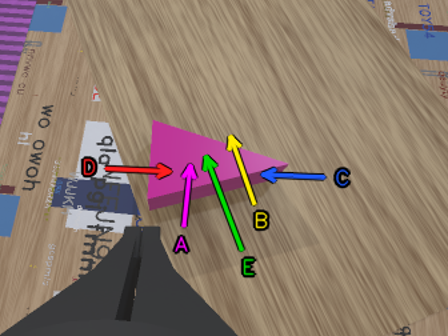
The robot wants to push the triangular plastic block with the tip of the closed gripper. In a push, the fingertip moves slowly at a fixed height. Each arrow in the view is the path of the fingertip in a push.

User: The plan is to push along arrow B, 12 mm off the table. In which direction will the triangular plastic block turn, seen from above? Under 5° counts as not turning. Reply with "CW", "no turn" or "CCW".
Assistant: CCW
